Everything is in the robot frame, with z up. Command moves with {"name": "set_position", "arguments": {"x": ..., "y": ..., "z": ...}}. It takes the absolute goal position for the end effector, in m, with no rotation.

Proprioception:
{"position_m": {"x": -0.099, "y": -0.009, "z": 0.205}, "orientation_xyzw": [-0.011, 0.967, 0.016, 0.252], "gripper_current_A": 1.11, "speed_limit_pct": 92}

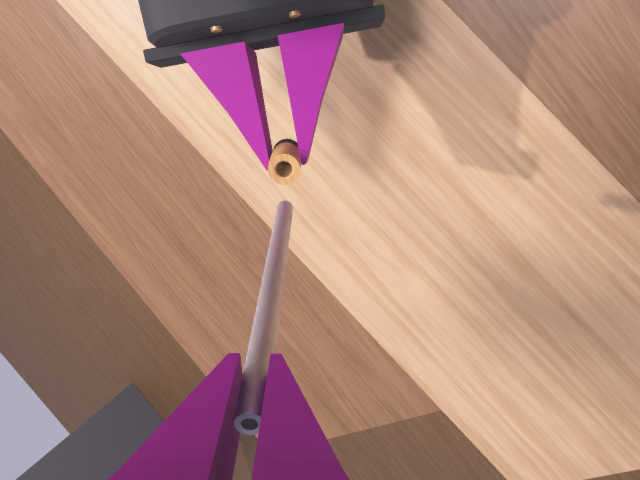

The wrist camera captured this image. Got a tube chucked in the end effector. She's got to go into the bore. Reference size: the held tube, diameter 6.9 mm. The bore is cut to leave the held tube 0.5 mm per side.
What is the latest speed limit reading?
92%

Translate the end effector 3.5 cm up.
{"name": "set_position", "arguments": {"x": -0.099, "y": -0.009, "z": 0.240}}
